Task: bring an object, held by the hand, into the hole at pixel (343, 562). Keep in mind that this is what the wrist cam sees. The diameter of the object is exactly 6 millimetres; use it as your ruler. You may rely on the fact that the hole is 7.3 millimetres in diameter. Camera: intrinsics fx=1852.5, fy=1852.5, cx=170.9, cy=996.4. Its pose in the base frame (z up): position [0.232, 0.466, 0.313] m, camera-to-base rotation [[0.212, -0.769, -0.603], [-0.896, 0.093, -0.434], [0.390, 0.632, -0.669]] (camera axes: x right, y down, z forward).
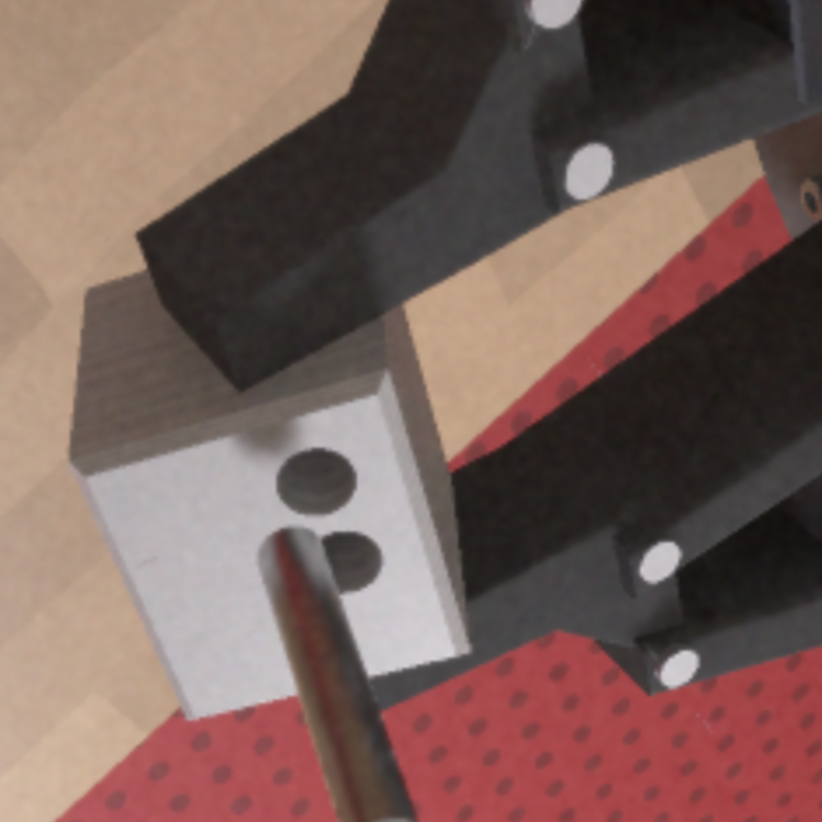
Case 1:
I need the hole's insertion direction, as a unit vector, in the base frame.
[0.23, -0.37, -0.90]
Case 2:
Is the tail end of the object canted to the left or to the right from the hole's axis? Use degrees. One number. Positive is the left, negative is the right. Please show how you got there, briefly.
Leading end at (288, 549)
30 mm back along its center line: (366, 785)
If it were straight, that would be at (292, 788)
The difference has a component of 73.4 px to the right
At about 12.7 px/mm, that's 73.4 / 12.7 = 5.8 mm
Its tail end leans asin(5.8 / 30) = 11° that way, so its leading end points to the left
Answer: -11
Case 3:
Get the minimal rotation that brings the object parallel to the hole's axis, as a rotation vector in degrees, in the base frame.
[-11, -3, -1]
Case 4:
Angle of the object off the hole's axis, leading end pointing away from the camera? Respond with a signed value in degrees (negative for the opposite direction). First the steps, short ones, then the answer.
If it were straight, the object would be seen about 38° from end-on
It's seen about 40° from end-on
Its tail end leans 40 - 38 = 2° further from the camera, so its leading end points nearer to the camera
Answer: -2
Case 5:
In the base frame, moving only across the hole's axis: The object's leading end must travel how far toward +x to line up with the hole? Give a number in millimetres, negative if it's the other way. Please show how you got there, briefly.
Move to the right ≈ 5.0 mm, along [0.29, -0.86, 0.42]
Move further from the camera ≈ 6.6 mm, along [-0.93, -0.36, -0.09]
x: 5.0 × 0.29 + 6.6 × -0.93 = -4.7 mm
Answer: -4.7
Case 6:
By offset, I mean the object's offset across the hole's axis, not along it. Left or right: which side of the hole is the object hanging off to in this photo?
left
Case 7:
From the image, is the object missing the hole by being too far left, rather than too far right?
Yes
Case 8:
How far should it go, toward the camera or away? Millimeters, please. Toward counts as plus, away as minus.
-6.6 mm
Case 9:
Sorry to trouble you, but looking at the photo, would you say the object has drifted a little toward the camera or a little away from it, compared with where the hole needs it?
toward
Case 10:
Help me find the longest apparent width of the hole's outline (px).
78
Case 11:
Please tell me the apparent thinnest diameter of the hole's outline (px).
62
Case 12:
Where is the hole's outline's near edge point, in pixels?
(343, 530)
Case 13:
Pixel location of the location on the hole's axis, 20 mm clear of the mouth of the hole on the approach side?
(351, 708)
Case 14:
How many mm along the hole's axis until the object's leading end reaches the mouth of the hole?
6.1 mm
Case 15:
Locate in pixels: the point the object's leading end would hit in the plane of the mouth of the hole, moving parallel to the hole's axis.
(287, 507)
